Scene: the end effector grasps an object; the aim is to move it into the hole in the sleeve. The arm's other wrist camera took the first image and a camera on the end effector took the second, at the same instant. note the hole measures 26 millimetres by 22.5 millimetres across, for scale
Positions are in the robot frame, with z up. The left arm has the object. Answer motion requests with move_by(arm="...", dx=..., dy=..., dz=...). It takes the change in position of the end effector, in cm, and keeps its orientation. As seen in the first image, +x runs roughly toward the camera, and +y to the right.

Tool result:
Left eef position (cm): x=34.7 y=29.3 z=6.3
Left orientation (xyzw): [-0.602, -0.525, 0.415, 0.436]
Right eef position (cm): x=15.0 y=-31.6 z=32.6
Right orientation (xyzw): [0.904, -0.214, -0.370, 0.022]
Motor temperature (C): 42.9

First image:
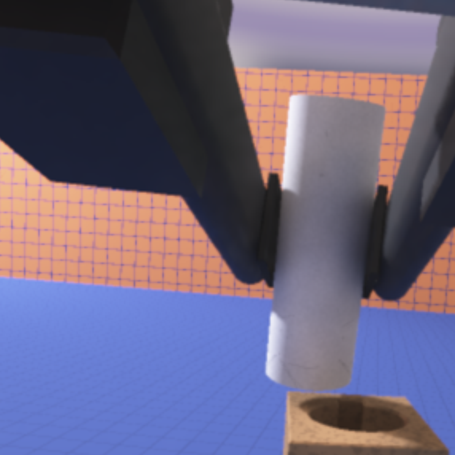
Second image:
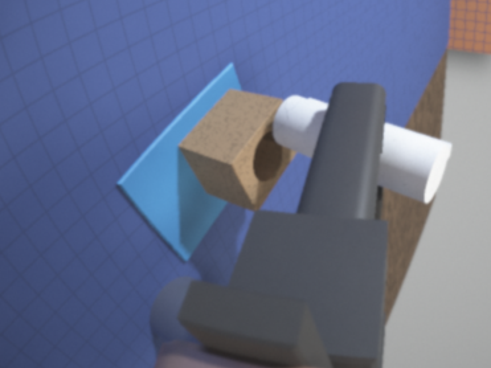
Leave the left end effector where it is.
move_by(arm="left", dx=0.0, dy=0.0, dz=0.0)
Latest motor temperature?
42.9 C
